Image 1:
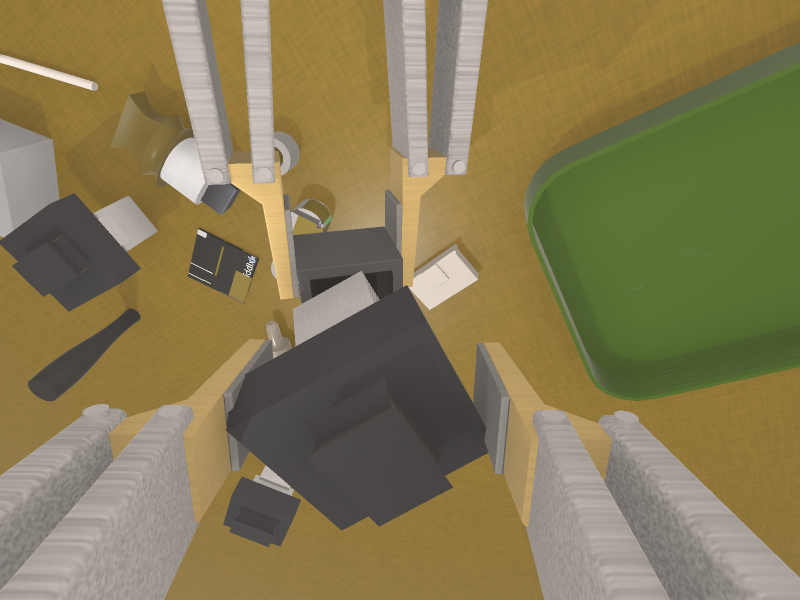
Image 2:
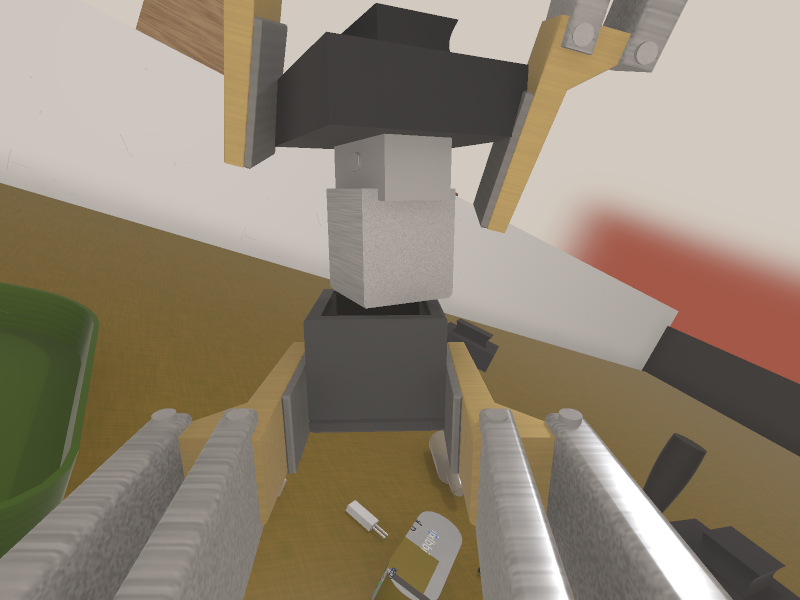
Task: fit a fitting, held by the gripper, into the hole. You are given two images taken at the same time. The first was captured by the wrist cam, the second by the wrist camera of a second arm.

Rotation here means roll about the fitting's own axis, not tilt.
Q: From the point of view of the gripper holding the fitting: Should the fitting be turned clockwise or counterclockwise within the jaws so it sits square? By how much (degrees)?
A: Clockwise, 27°
